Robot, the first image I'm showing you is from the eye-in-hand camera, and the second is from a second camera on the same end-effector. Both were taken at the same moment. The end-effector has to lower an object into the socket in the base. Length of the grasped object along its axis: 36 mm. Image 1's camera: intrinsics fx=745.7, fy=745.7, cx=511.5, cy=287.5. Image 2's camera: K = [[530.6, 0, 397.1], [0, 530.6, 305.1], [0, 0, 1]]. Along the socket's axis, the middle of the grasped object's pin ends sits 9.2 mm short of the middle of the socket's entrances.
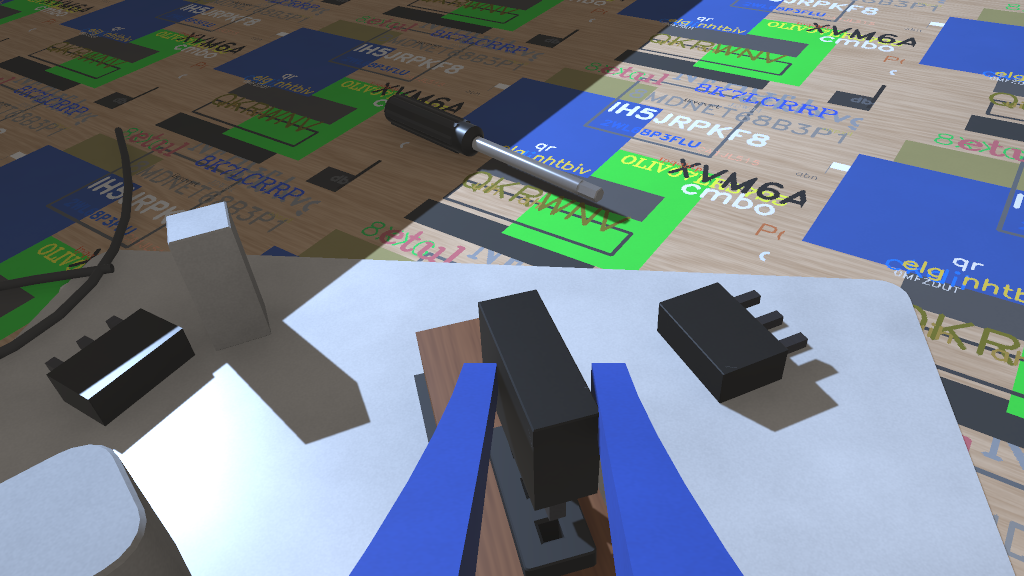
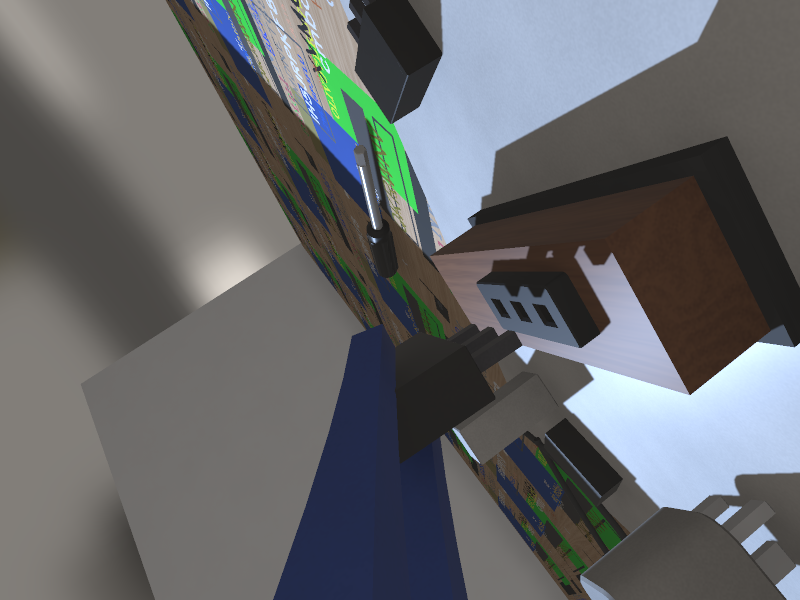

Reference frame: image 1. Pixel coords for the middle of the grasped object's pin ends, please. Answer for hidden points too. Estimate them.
(536, 467)
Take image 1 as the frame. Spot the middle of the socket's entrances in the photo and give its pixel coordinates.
(535, 485)
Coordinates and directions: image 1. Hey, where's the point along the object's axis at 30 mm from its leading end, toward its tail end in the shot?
(535, 372)
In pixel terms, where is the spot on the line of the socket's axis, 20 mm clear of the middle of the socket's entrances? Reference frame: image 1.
(531, 429)
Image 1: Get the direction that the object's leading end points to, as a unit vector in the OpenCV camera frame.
[0.03, 0.78, 0.63]
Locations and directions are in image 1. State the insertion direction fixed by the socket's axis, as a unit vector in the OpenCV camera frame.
[0.07, 0.77, 0.64]
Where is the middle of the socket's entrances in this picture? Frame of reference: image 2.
(520, 311)
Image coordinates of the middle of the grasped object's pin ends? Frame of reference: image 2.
(494, 333)
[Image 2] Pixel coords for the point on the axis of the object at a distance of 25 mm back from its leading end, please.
(407, 390)
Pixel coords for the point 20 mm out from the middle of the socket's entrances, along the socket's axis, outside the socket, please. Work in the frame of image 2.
(456, 358)
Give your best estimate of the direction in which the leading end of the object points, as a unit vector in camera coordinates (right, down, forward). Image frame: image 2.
[0.84, -0.52, 0.16]
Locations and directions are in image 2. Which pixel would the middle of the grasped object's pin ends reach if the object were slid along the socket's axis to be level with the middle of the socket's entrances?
(524, 311)
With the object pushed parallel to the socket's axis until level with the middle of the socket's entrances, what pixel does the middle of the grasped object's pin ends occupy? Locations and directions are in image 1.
(538, 492)
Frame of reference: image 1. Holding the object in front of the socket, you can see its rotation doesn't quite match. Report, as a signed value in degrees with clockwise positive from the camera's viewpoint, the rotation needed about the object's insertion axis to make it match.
+2 degrees
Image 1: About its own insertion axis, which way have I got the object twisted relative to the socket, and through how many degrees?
Counterclockwise, through 2 degrees.
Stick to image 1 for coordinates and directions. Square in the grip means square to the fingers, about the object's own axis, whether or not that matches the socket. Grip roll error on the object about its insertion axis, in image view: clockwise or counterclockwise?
counterclockwise
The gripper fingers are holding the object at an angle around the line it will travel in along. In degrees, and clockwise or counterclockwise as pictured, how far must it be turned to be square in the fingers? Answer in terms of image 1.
19 degrees, clockwise
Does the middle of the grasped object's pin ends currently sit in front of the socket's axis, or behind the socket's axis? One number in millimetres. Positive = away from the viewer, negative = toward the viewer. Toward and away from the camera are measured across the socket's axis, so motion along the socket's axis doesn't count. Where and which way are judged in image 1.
-2.0
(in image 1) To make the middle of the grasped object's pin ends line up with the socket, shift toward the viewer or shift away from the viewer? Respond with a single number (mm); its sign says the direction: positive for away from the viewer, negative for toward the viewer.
+2.0
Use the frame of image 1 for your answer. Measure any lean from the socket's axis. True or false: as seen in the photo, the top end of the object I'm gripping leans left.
False
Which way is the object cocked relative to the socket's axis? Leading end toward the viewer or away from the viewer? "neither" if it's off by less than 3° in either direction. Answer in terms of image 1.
neither
